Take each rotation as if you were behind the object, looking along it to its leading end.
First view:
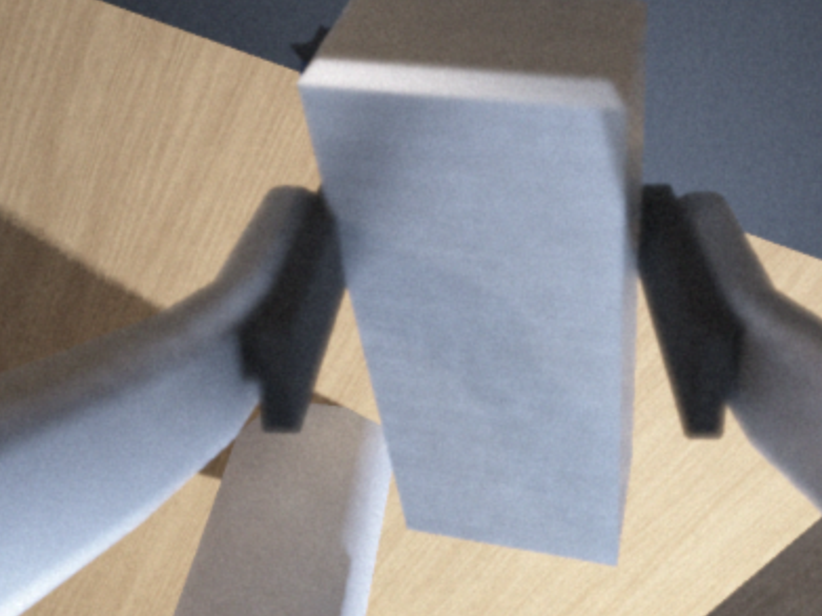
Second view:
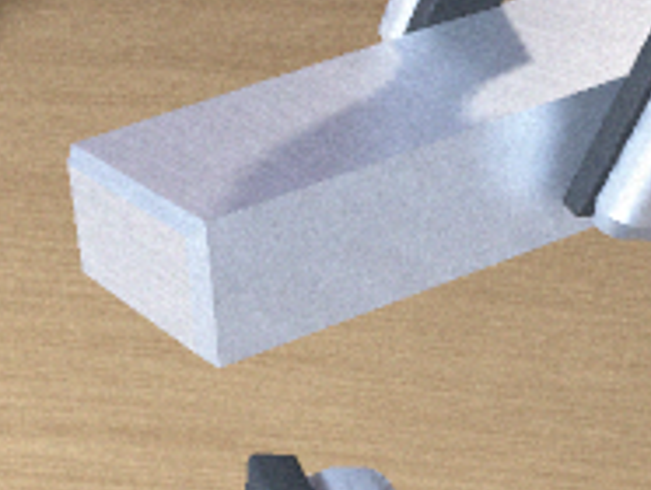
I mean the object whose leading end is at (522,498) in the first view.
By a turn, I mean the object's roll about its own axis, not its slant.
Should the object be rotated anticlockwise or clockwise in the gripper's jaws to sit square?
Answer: Anticlockwise
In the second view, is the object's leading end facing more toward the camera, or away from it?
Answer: Toward
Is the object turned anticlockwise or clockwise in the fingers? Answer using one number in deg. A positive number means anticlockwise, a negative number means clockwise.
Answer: -12
